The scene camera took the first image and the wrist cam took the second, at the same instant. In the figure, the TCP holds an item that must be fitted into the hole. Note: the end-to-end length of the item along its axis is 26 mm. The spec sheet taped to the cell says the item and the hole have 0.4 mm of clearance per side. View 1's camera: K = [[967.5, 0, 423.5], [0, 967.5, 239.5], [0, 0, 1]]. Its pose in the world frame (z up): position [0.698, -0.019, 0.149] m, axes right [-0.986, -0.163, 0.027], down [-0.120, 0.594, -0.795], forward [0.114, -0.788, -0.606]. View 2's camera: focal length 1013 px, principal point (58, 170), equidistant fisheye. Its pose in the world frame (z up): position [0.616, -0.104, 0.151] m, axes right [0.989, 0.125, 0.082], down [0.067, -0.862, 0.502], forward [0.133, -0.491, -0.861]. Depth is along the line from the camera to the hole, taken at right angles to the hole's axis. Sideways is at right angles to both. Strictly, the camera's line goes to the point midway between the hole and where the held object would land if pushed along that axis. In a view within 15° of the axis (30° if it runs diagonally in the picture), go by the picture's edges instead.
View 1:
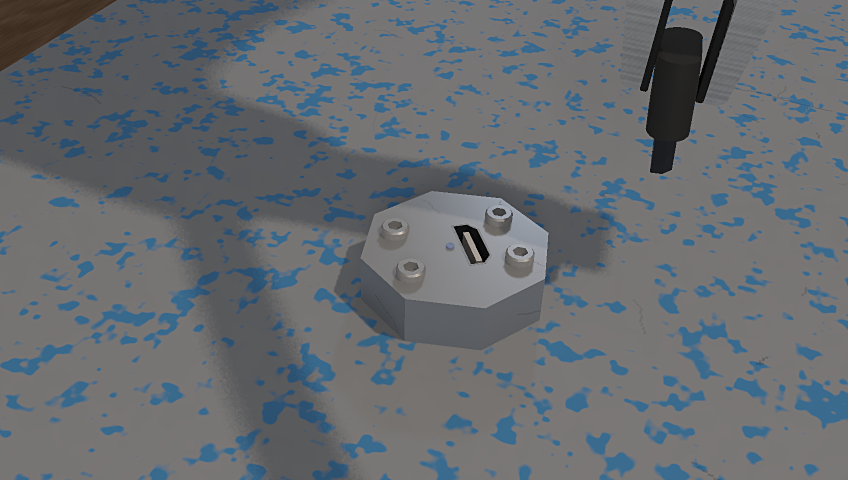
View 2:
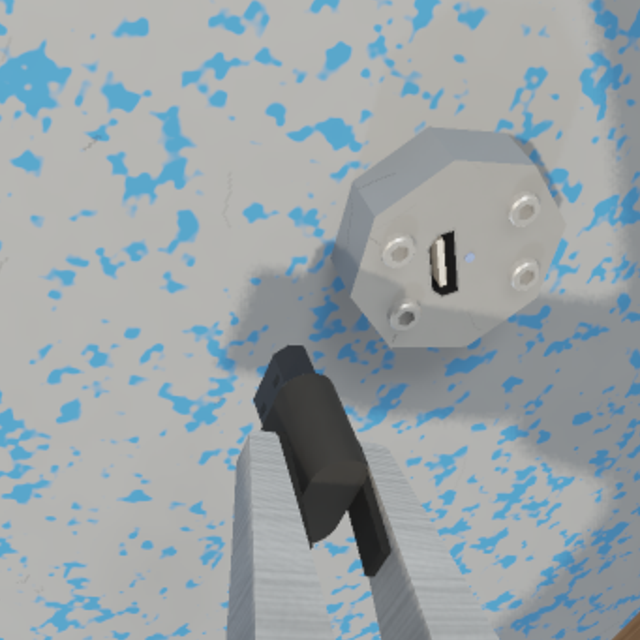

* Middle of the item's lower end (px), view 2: (275, 377)
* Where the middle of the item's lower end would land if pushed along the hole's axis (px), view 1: (642, 249)
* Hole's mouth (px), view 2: (443, 265)
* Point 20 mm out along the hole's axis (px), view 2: (486, 332)
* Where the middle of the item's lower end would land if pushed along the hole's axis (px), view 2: (239, 282)
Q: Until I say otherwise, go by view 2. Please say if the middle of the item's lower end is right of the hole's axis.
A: No
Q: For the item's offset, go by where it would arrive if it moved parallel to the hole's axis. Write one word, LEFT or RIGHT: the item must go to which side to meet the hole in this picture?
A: RIGHT
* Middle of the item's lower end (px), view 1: (662, 158)
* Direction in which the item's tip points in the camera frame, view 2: [-0.11, -0.53, 0.84]
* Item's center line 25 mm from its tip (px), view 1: (679, 51)
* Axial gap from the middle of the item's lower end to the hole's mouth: 25 mm
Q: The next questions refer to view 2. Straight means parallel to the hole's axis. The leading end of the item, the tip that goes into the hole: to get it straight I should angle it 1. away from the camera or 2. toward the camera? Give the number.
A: 1
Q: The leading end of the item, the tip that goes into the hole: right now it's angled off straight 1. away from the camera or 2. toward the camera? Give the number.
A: 2
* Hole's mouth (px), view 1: (472, 243)
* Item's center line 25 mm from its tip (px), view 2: (321, 497)
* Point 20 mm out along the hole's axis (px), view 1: (478, 171)
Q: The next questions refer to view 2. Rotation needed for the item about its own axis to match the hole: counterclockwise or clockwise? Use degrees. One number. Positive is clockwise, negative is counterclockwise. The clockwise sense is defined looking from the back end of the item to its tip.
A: -28
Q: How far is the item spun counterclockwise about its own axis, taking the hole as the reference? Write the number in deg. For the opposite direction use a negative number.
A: -28
